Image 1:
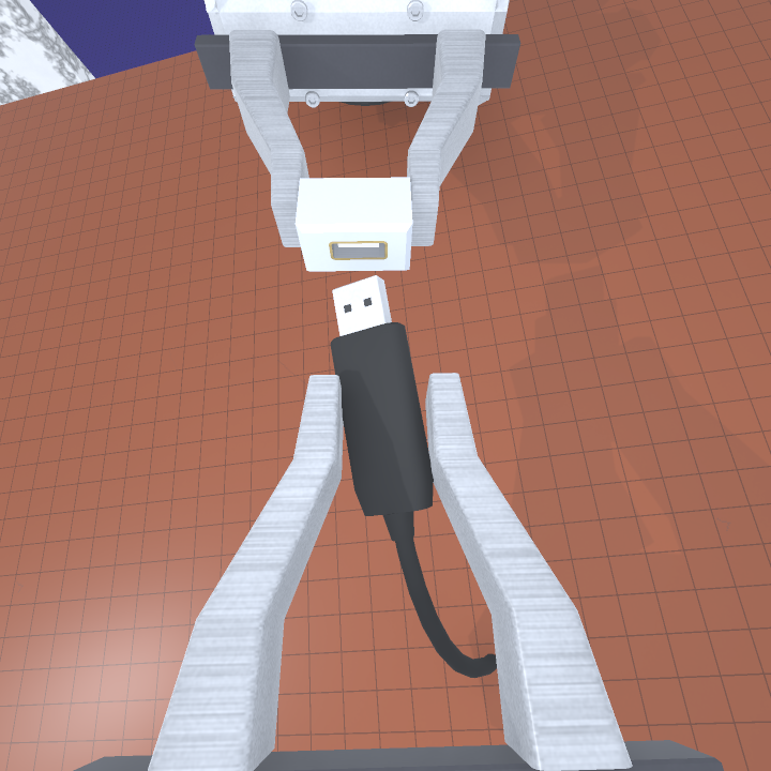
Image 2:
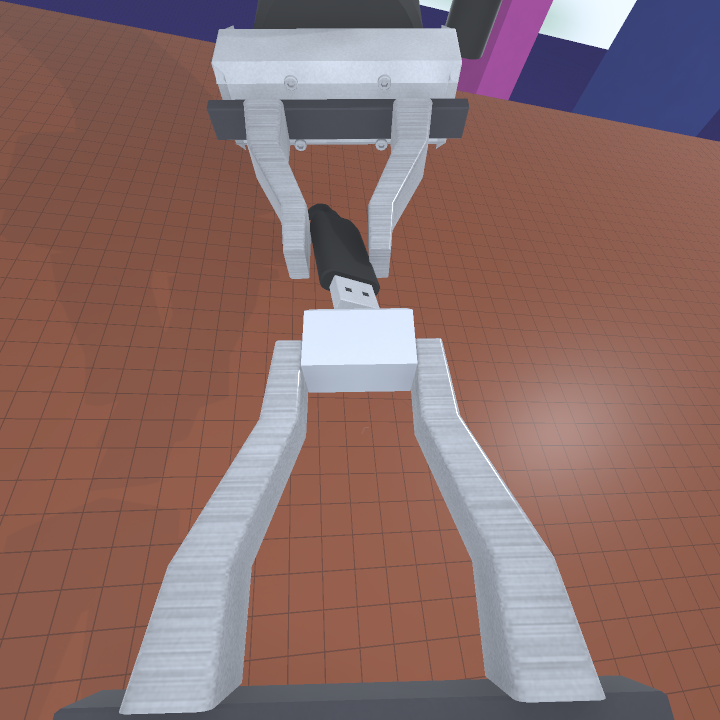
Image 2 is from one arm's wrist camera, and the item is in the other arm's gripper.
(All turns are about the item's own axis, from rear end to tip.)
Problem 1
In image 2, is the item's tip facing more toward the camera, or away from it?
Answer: toward
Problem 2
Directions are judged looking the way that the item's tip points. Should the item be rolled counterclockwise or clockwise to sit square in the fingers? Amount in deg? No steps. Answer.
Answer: clockwise, 24°
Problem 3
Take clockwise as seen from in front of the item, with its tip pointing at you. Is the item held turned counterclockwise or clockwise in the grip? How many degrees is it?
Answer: clockwise, 24°
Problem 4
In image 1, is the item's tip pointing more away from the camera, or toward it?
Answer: away
